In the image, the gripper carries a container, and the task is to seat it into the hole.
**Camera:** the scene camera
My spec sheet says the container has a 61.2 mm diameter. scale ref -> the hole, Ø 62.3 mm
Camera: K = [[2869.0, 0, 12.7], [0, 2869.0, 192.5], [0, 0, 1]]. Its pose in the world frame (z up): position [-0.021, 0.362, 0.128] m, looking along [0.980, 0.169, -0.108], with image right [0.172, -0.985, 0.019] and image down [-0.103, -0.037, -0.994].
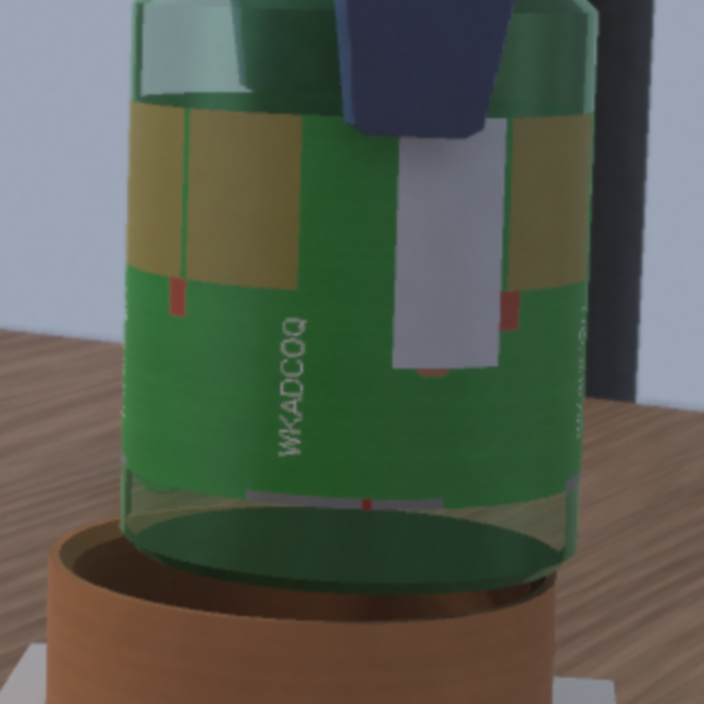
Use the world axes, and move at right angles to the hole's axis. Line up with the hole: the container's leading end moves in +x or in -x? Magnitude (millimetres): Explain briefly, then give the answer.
Move right ≈ -6.1 mm, along [0.06, -1.00, 0.00]
Move away from the camera ≈ 4.5 mm, along [1.00, 0.06, 0.00]
x: -6.1 × 0.06 + 4.5 × 1.0 = 4.1 mm
So: +x, 4.1 mm
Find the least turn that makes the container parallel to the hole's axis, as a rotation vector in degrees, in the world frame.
[0, -1, 0]
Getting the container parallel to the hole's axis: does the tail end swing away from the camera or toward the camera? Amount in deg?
toward, 1°
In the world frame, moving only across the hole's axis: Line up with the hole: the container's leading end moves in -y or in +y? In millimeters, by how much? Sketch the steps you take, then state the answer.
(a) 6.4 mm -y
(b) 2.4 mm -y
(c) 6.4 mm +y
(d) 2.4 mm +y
Move right ≈ -6.1 mm, along [0.06, -1.00, 0.00]
Move away from the camera ≈ 4.5 mm, along [1.00, 0.06, 0.00]
y: -6.1 × -1.0 + 4.5 × 0.06 = 6.4 mm
So: c
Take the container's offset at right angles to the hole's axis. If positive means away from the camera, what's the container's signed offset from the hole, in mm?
-4.5 mm
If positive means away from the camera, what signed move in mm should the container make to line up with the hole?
+4.5 mm
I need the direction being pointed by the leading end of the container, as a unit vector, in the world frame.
[-0.02, 0.00, -1.00]
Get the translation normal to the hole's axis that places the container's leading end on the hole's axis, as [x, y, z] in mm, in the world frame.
[4.1, 6.4, 0.0]
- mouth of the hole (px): (300,559)
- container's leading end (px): (346,547)
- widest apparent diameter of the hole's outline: 456 px
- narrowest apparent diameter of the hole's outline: 105 px
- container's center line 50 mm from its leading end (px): (357,178)
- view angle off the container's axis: 78°
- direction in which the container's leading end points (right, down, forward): [-0.02, 1.00, 0.09]
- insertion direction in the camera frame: [-0.02, 0.99, 0.11]
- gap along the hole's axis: 2.9 mm
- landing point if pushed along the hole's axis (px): (345,568)
